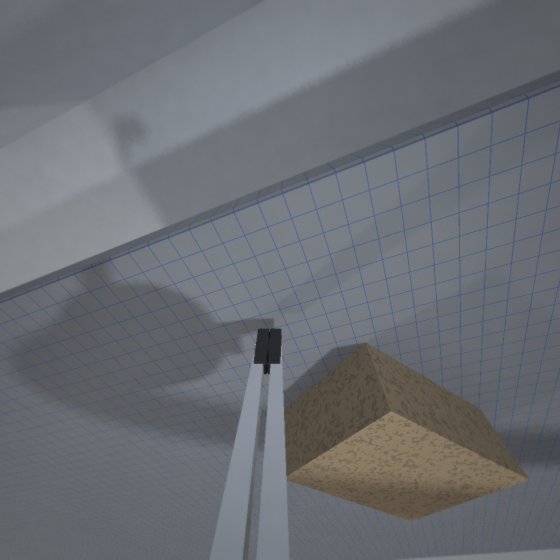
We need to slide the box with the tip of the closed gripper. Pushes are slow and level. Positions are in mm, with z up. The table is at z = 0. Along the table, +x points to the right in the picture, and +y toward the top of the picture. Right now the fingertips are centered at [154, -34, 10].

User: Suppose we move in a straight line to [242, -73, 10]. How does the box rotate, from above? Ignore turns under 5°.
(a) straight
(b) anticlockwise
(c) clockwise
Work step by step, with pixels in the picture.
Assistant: The push goes from [270, 333] to [398, 377].
In the picture, it goes mostly right.
The center of mass is at [390, 440]. Projected to the push's height, it's at [383, 421].
The push's line passes above the center of mass.
Pushing right, above the center of mass, turns it clockwise.
Answer: c

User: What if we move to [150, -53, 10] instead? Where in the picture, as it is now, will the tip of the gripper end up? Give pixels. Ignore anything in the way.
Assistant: [265, 354]

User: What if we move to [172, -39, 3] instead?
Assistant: [297, 331]

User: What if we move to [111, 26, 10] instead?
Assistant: [180, 242]
